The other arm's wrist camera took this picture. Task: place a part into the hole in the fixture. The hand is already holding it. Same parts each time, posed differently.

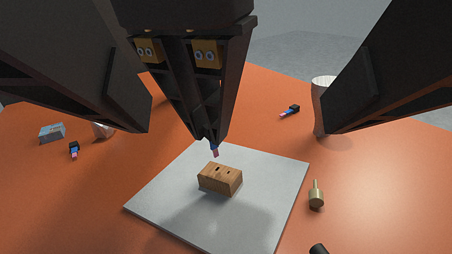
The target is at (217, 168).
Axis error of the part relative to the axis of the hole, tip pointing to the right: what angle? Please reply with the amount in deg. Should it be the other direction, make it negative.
+3
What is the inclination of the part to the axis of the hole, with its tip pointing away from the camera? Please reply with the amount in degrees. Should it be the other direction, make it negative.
+5
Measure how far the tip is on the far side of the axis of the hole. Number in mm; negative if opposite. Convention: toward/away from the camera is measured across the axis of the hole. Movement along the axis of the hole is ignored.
-0.8
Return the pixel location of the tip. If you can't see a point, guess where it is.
(216, 156)
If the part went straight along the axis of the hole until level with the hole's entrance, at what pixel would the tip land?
(218, 169)

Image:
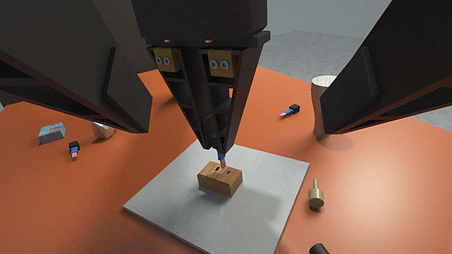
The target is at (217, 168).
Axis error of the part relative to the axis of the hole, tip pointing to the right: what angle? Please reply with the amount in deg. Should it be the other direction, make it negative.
+3
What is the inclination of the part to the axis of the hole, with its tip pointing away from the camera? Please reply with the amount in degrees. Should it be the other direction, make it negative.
-2
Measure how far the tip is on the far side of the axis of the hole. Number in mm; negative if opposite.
-5.1
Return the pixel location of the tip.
(223, 167)
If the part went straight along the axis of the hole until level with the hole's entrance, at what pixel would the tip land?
(224, 171)

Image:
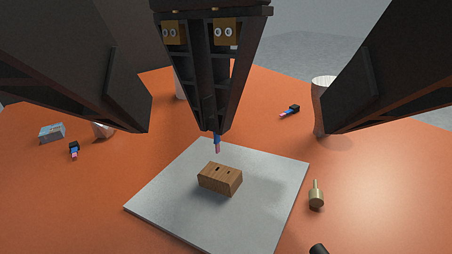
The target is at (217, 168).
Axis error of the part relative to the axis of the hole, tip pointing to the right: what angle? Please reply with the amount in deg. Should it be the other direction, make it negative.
-4
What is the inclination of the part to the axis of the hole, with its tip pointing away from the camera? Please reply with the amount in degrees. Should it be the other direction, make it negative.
-6
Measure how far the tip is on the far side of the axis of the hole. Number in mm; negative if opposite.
+0.6
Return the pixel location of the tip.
(217, 152)
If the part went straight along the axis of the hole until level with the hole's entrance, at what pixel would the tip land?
(220, 167)

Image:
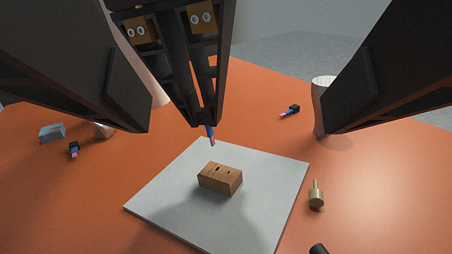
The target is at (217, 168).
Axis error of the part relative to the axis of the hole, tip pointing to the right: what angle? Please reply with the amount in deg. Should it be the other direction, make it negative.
+5
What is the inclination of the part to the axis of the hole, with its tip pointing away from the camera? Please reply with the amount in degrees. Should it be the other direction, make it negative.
-3
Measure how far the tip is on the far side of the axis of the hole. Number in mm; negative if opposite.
+0.1
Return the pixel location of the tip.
(213, 145)
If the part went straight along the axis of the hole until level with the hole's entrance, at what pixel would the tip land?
(217, 168)

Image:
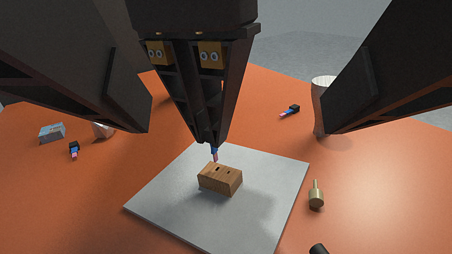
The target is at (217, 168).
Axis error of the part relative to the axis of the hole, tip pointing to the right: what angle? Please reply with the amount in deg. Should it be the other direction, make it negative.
0
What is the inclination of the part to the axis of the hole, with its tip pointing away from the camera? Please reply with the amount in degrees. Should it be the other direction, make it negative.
0
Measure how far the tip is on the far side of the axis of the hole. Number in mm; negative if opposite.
0.0
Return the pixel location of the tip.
(216, 160)
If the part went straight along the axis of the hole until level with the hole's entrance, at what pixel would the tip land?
(217, 168)

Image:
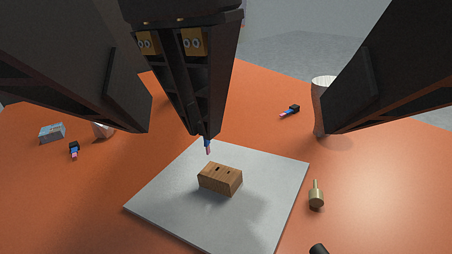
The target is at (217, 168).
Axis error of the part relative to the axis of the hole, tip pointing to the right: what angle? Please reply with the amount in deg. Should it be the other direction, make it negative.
-2
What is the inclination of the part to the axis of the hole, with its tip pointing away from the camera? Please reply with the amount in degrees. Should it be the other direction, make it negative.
+2
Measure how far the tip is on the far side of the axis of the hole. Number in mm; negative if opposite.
+4.5
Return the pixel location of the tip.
(208, 153)
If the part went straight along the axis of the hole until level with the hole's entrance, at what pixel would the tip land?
(210, 167)

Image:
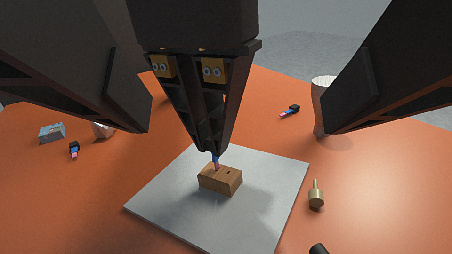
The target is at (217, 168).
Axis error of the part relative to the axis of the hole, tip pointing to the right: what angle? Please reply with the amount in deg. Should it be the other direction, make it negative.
0
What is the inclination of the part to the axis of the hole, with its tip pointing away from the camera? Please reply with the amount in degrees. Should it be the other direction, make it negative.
0
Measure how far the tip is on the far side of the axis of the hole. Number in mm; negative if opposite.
0.0
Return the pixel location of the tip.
(217, 168)
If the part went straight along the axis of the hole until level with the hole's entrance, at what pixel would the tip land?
(217, 168)

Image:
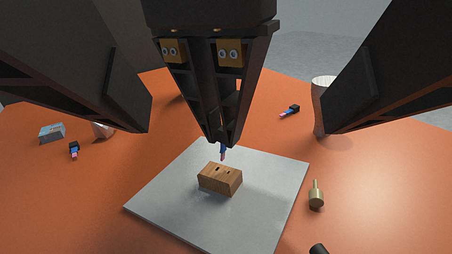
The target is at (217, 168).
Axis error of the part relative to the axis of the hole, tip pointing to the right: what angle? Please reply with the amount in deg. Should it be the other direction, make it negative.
-9
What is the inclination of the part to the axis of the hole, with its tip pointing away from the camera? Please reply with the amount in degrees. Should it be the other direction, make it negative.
+5
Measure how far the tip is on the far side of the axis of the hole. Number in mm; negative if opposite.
-1.4
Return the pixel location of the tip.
(222, 159)
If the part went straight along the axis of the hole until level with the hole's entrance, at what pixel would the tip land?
(223, 168)
